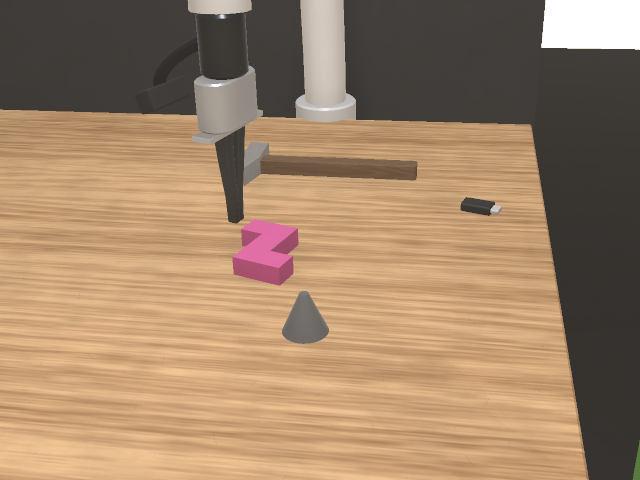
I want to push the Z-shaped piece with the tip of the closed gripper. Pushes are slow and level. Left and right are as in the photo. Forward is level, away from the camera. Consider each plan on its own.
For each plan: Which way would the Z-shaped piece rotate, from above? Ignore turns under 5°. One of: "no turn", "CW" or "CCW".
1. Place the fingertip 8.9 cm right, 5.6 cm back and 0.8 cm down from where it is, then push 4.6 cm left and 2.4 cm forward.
CCW
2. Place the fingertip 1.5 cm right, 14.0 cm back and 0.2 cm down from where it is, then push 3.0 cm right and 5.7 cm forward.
CCW
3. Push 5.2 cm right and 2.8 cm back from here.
CW
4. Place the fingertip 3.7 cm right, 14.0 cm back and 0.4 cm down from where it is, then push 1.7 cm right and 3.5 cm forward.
CCW
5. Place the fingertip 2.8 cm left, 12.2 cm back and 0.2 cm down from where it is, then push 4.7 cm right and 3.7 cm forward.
no turn
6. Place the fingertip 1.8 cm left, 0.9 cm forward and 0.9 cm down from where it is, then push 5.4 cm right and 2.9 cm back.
CW
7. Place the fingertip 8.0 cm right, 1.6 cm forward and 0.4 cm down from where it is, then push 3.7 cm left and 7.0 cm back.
no turn
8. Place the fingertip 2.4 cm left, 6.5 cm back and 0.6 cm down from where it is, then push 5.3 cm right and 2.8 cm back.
CCW
